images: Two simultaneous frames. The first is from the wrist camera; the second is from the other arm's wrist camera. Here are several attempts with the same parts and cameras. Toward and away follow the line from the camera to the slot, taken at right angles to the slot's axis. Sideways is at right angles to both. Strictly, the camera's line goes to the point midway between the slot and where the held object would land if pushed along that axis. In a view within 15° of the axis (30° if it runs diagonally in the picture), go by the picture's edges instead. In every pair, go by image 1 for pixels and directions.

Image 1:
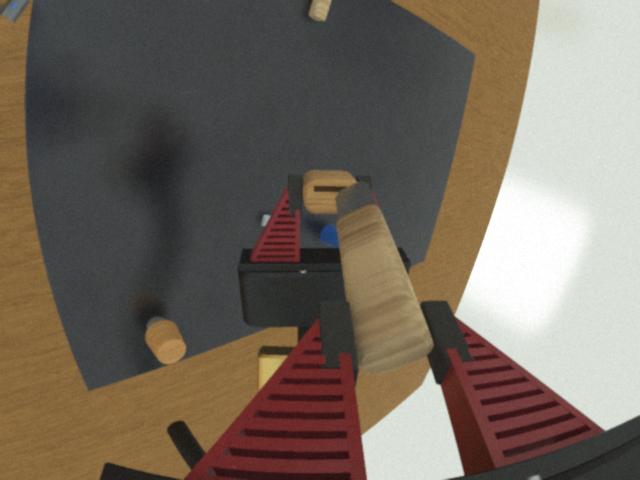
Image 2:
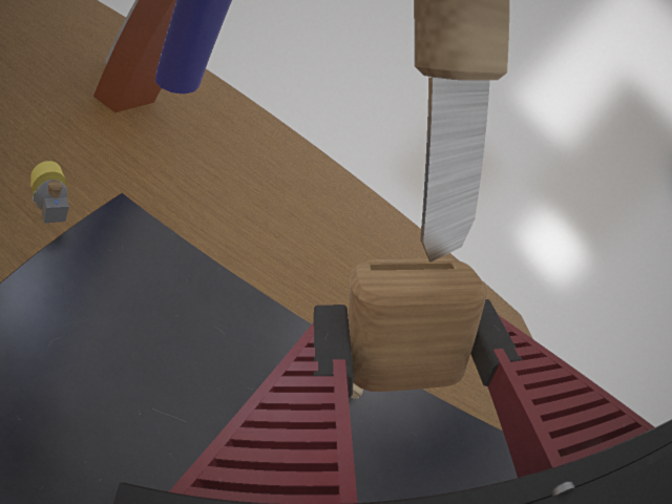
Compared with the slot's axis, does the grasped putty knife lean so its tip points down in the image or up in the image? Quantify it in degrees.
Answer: up, 7°
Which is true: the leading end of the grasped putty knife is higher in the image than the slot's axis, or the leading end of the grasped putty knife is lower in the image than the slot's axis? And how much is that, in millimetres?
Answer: higher, 2.2 mm
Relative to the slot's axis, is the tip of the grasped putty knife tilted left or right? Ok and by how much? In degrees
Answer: right, 4°
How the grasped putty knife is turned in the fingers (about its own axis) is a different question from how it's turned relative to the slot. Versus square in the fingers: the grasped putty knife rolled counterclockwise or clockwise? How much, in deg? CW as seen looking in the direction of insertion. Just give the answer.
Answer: counterclockwise, 29°
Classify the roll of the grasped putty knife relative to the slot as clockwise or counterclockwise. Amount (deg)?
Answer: counterclockwise, 29°
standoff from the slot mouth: 2.1 mm

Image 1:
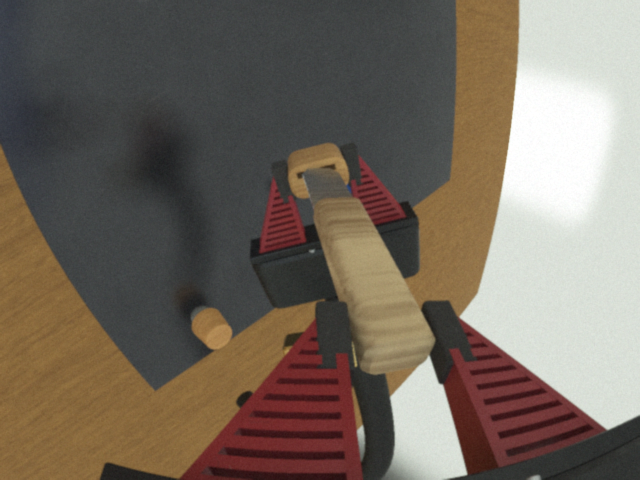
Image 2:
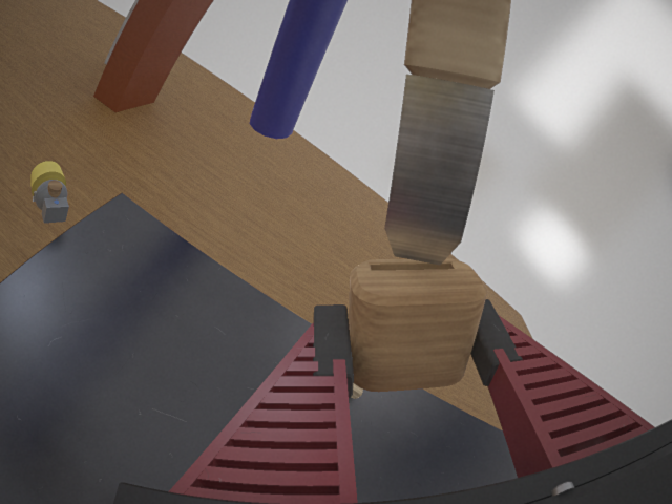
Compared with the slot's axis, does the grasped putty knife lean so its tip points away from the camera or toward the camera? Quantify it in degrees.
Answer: toward, 4°
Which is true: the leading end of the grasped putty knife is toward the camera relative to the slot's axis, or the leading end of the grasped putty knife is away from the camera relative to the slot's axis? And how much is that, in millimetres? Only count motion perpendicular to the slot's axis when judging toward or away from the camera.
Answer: toward, 1.8 mm
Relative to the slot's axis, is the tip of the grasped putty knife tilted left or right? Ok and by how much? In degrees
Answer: left, 4°
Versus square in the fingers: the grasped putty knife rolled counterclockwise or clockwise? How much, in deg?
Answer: 0°
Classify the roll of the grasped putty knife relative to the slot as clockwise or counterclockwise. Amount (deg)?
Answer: clockwise, 15°
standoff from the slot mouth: 0.7 mm

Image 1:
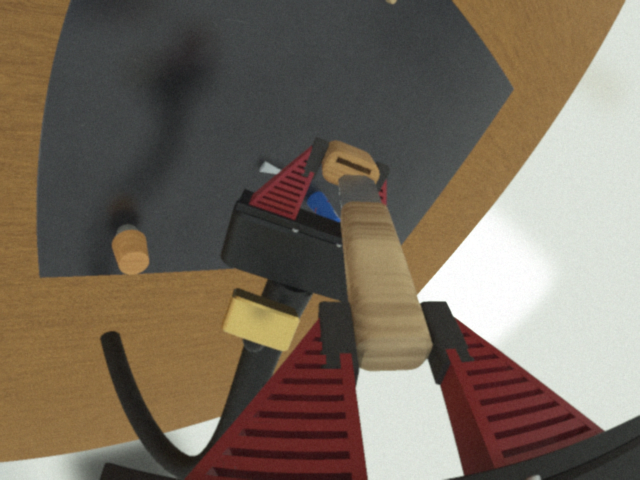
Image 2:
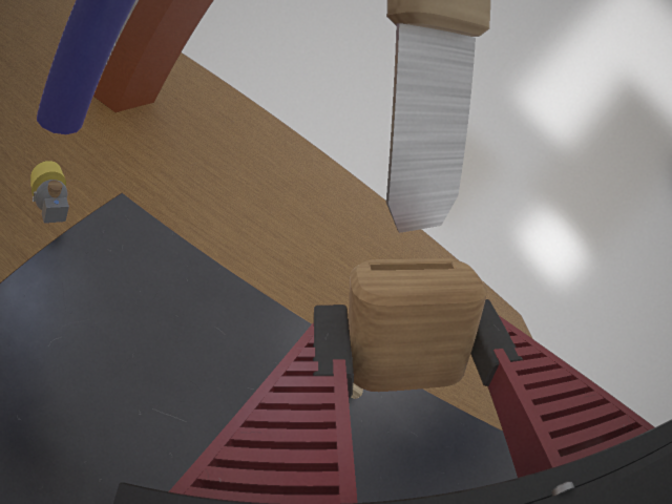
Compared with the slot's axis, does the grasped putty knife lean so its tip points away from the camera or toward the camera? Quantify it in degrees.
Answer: toward, 3°
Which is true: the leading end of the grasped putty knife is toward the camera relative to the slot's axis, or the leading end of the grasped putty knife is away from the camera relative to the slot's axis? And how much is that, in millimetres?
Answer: away, 1.7 mm
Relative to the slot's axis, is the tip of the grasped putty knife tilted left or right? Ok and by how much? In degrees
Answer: right, 2°
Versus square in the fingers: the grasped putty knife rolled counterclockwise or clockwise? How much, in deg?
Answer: 0°
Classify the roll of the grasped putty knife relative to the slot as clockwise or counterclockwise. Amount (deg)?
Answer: counterclockwise, 20°
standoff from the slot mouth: 11.6 mm

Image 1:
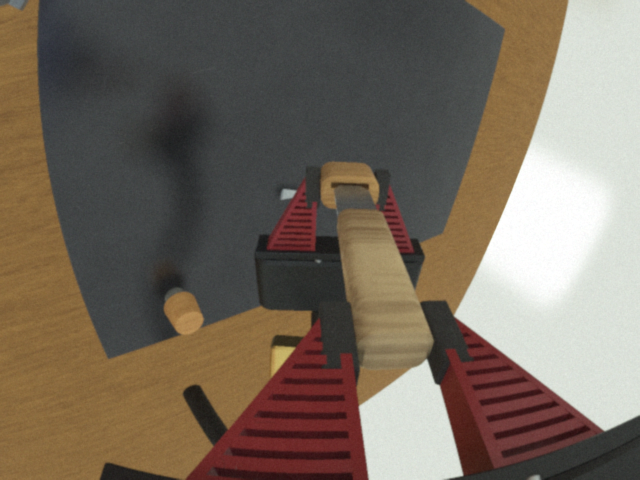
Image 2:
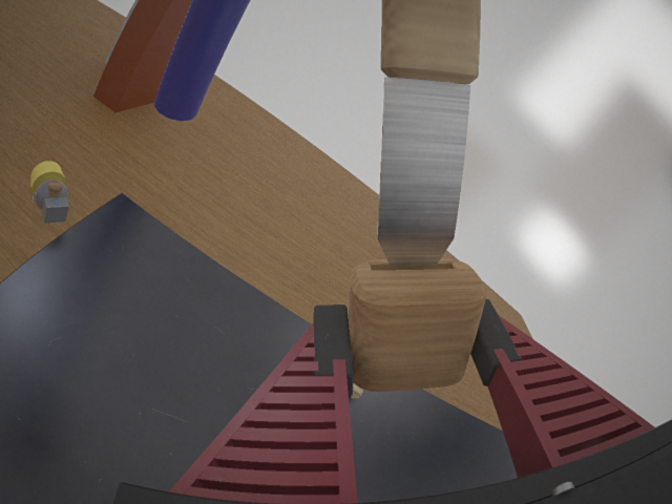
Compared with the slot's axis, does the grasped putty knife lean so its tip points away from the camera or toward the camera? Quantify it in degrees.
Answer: 0°
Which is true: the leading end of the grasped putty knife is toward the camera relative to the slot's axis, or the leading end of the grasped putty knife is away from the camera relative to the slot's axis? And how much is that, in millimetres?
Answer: 0.0 mm
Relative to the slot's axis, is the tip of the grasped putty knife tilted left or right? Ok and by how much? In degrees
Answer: 0°
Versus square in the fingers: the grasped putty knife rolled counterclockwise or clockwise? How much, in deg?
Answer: 0°
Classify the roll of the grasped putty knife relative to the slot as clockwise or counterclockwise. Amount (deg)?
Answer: 0°
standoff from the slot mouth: 0.1 mm

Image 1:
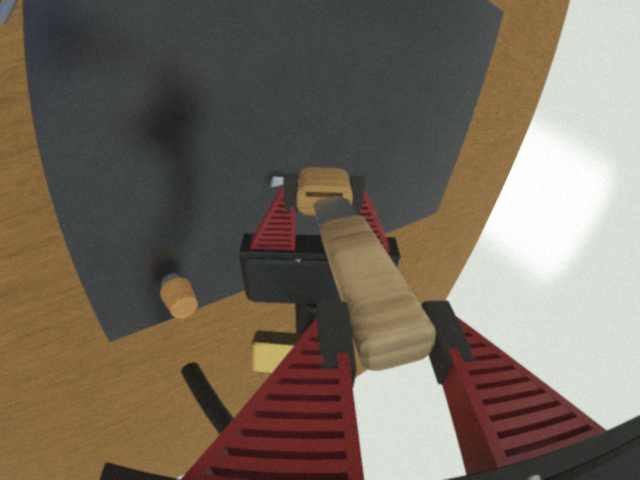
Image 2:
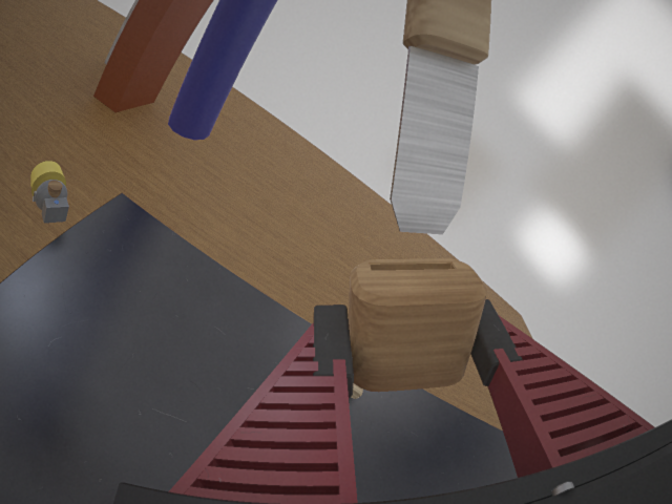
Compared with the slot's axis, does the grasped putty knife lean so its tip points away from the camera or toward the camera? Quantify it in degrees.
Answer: away, 9°
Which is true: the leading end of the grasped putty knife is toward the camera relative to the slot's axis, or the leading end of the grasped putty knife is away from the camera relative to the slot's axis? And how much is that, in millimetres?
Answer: toward, 2.2 mm
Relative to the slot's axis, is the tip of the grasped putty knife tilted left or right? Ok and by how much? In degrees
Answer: left, 7°
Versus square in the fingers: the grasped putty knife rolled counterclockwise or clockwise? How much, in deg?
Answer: counterclockwise, 11°
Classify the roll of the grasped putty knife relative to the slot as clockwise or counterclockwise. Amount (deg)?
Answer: counterclockwise, 10°
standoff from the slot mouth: 8.5 mm

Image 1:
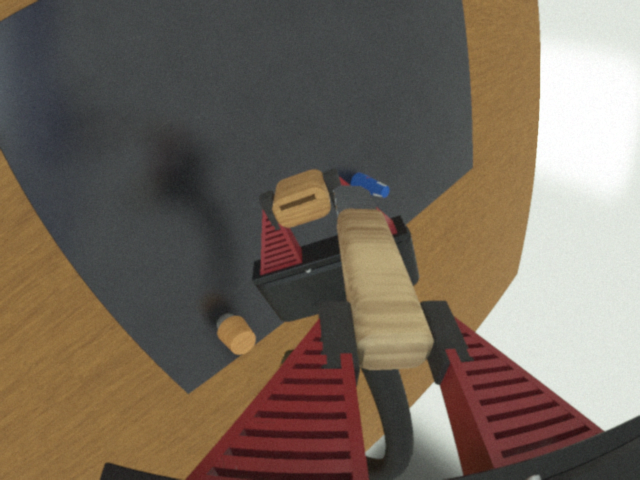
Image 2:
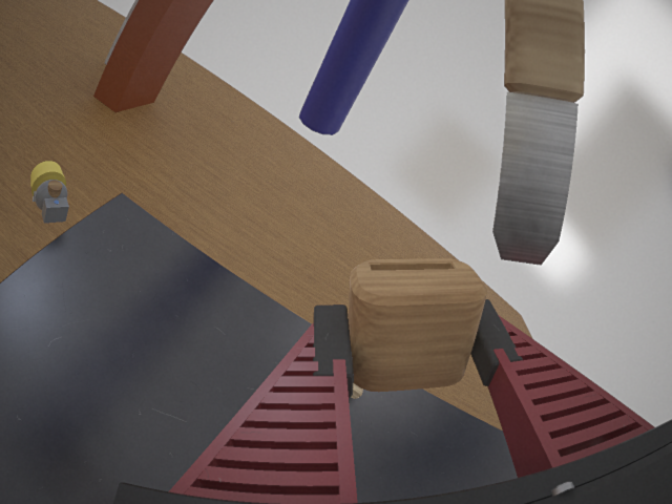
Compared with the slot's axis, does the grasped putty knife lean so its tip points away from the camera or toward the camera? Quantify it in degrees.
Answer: away, 5°
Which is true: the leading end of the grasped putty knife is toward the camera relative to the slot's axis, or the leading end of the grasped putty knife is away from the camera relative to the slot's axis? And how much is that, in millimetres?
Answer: toward, 8.0 mm
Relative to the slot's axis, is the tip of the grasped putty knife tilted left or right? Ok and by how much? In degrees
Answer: 0°
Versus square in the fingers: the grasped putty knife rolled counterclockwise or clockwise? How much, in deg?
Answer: 0°
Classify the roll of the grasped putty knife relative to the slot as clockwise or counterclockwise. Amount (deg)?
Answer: clockwise, 22°
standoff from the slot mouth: 0.5 mm
